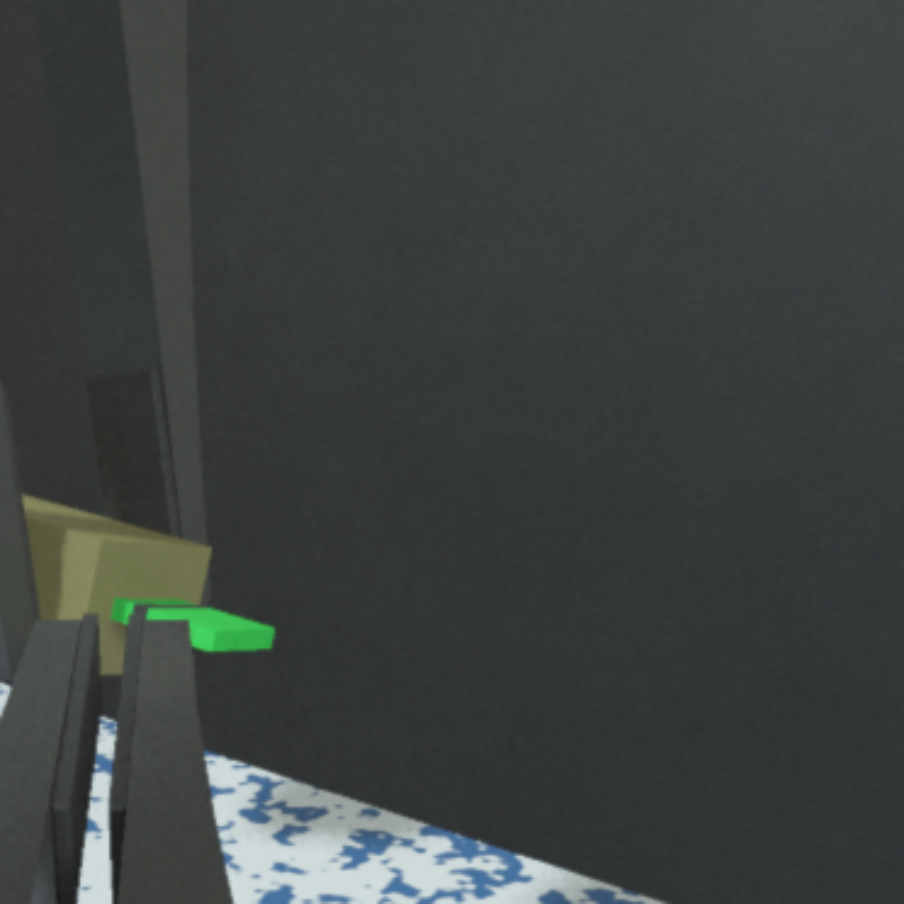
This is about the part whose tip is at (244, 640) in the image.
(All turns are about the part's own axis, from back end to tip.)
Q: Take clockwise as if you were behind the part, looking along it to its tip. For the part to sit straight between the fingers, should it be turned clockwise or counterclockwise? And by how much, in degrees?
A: clockwise, 13.6°
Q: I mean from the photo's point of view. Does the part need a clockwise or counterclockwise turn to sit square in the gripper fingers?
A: counterclockwise
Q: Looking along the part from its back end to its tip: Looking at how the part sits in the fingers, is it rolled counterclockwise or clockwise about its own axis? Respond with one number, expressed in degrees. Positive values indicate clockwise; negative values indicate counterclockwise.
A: -13.6
